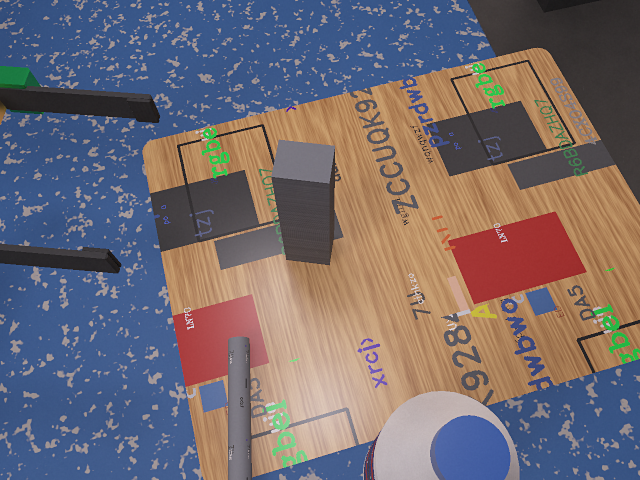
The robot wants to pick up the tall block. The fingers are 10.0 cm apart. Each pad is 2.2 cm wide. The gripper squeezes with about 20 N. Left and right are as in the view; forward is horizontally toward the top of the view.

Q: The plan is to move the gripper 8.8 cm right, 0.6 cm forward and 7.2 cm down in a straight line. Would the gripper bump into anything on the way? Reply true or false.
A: false
